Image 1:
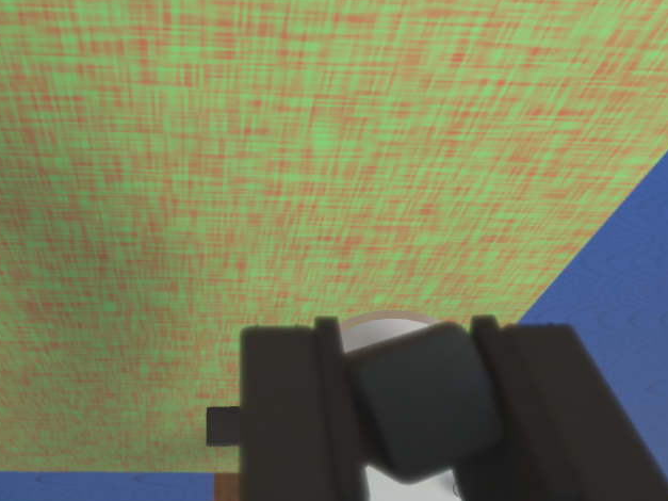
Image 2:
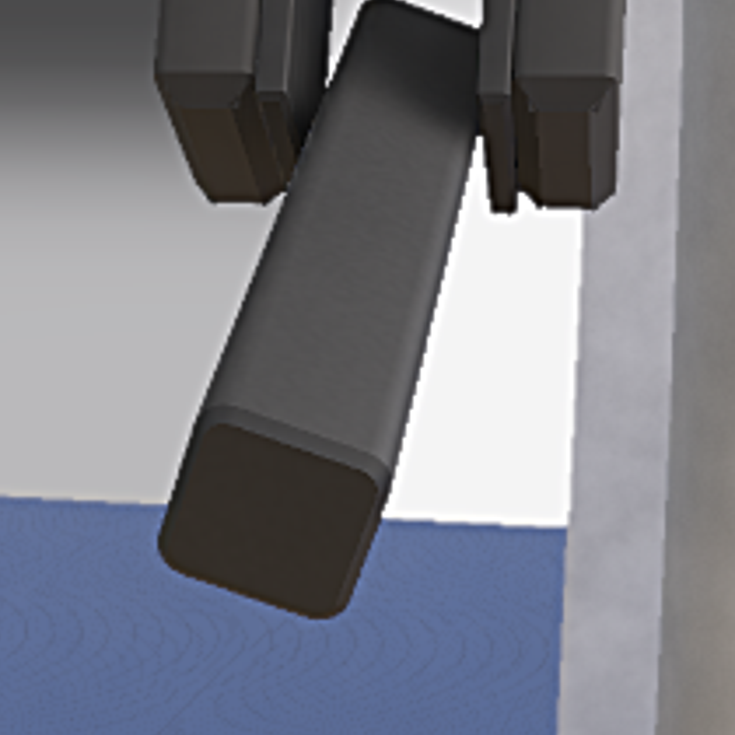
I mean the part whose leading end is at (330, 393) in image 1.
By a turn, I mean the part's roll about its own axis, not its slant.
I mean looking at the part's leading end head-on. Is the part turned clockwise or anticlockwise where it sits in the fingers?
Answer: clockwise

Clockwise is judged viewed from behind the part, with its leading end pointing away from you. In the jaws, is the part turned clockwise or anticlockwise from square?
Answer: anticlockwise

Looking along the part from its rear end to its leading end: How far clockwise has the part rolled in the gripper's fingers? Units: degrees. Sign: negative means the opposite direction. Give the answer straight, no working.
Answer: -19.4

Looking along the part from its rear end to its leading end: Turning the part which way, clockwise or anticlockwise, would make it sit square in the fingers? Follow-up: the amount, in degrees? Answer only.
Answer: 19.4 degrees clockwise
